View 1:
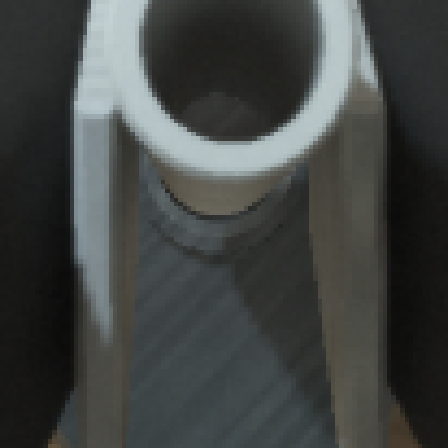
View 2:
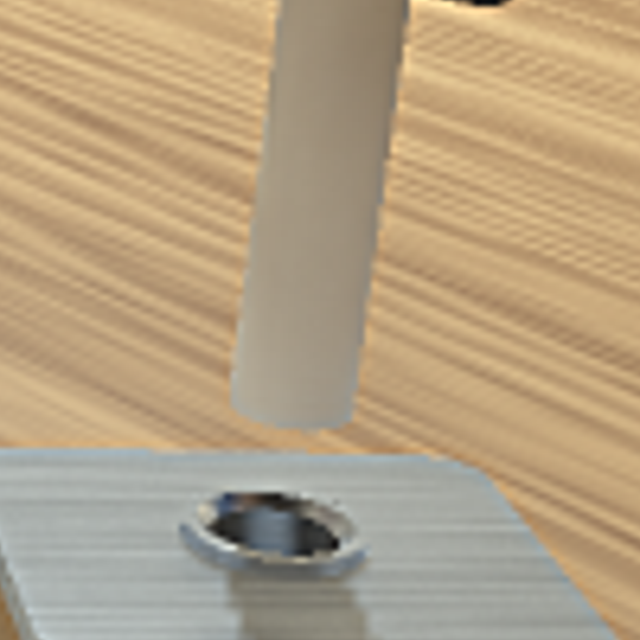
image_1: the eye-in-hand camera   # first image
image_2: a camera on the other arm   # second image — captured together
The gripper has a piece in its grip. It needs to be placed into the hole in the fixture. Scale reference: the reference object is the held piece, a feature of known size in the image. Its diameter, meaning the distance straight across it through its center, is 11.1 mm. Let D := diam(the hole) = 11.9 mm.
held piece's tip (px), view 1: [218, 144]
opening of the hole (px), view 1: [218, 150]
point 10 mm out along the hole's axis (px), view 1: [218, 145]
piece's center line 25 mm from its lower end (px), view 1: [220, 128]
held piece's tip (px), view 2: [291, 407]
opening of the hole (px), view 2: [275, 523]
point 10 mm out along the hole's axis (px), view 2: [289, 419]
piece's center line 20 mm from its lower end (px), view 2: [319, 192]
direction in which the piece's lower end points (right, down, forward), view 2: [-0.12, 0.94, 0.32]
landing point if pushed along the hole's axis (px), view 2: [275, 523]
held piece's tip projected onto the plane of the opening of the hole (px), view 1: [217, 150]
